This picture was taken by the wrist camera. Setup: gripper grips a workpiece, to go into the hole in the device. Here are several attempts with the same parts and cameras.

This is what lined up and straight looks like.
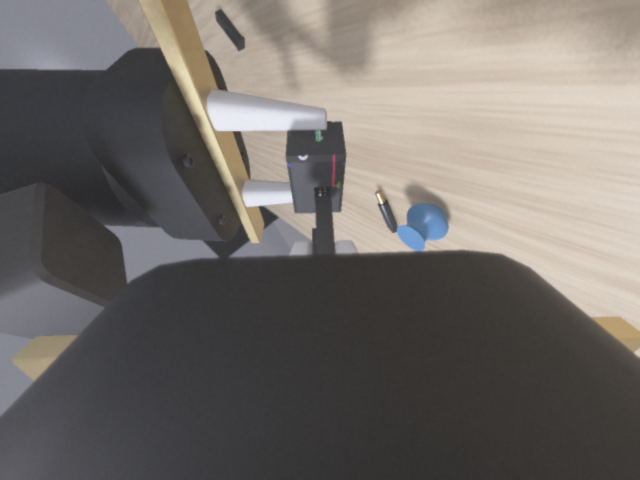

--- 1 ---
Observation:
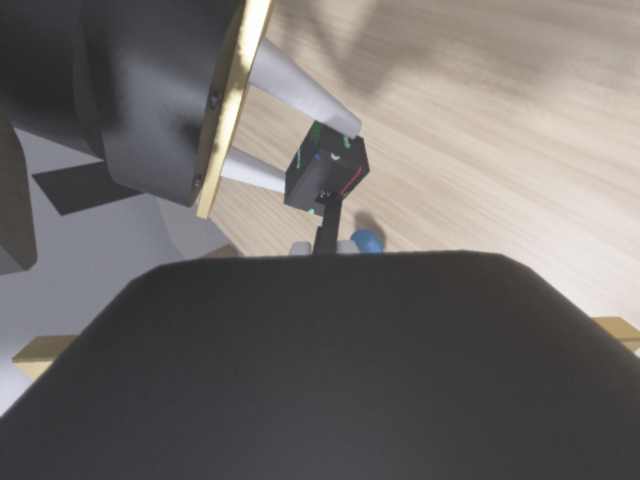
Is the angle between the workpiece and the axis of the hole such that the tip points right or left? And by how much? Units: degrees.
10° right
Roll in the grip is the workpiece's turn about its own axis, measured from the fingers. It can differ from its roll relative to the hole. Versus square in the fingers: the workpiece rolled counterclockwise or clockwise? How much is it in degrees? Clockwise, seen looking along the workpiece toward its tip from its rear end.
9° clockwise
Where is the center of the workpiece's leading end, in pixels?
(333, 206)
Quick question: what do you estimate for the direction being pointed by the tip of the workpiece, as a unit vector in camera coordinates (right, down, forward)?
[0.15, -0.77, 0.62]

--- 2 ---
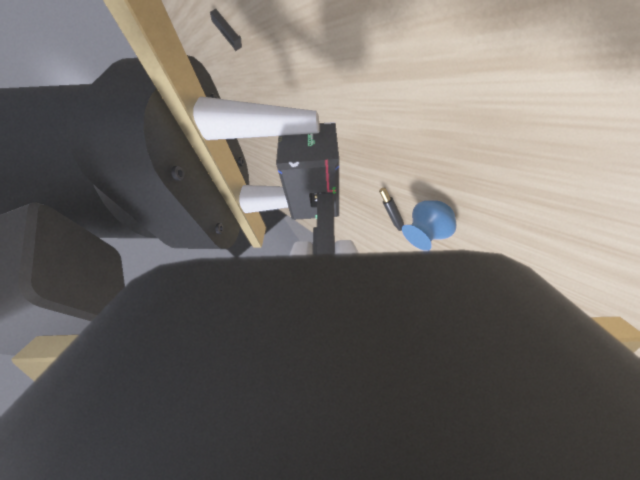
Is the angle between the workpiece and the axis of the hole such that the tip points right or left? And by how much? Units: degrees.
3° right
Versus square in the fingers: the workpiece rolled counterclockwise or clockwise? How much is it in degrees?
2° counterclockwise
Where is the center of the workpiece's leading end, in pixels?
(325, 199)
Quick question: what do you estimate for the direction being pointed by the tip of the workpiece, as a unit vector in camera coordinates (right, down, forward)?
[0.01, -0.91, 0.42]

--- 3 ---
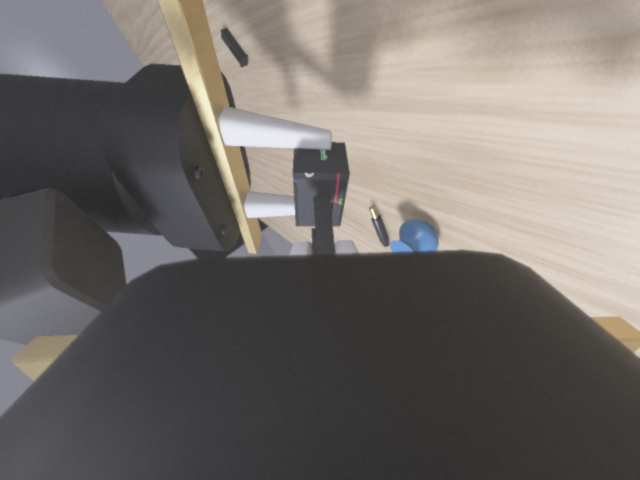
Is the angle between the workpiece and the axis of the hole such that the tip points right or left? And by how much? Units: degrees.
1° left
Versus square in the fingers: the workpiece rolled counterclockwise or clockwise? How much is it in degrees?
0°
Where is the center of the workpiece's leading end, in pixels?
(321, 202)
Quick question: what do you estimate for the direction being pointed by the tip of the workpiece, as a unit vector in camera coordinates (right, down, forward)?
[-0.06, -0.86, 0.50]

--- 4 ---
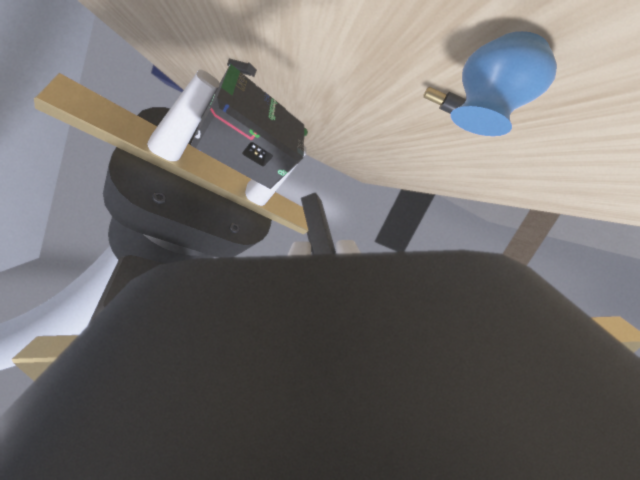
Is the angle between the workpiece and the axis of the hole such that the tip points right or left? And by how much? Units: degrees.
14° left
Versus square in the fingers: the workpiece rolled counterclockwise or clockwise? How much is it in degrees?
17° counterclockwise
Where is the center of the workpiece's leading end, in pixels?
(311, 199)
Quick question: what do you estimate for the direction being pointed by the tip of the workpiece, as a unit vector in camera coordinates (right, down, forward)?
[-0.23, -0.91, 0.34]
